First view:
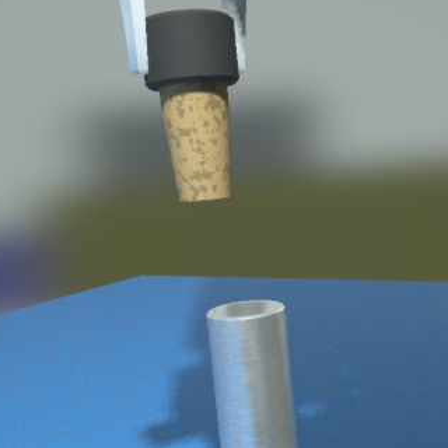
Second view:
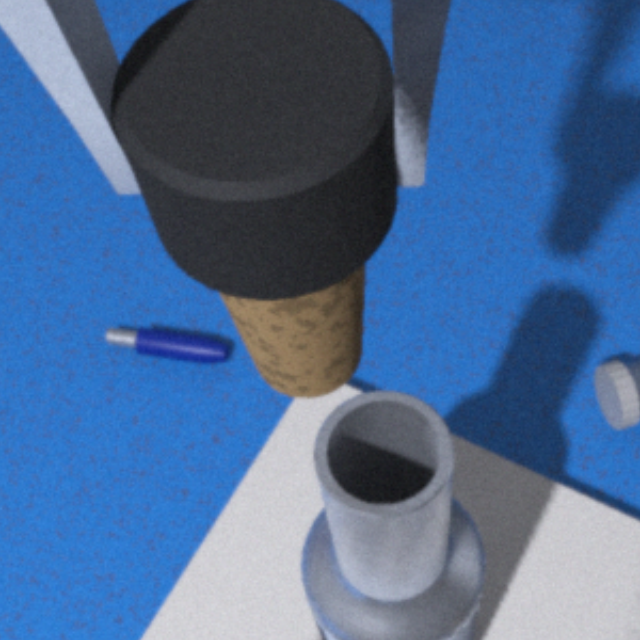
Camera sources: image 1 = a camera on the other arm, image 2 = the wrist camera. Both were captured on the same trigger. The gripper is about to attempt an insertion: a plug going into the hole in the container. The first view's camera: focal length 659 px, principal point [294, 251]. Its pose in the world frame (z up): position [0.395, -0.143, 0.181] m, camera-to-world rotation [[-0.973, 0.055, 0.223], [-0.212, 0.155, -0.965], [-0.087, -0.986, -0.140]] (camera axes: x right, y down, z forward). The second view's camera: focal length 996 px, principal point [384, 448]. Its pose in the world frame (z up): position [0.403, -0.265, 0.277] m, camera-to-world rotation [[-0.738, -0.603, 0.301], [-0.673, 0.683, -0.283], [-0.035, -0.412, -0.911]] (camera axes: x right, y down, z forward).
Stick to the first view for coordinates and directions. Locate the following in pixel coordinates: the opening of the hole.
[245, 308]
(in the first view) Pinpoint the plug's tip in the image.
[205, 198]
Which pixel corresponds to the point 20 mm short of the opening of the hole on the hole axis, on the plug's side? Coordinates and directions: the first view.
[238, 233]
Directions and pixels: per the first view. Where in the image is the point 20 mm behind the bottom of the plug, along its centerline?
[196, 118]
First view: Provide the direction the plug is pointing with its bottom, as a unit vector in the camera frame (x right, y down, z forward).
[0.09, 0.99, 0.14]
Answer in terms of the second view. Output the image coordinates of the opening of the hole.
[383, 451]
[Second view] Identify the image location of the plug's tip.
[308, 350]
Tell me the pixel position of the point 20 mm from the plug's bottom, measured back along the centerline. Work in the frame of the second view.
[287, 251]
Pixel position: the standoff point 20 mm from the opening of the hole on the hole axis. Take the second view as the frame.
[378, 387]
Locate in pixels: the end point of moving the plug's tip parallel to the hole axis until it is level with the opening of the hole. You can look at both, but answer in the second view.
[329, 452]
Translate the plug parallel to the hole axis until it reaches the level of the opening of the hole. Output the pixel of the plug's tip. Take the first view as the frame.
[217, 314]
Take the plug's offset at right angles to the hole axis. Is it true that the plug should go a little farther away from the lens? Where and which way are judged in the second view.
No
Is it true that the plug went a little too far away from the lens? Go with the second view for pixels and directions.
Yes
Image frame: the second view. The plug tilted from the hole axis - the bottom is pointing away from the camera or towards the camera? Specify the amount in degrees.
0.0°
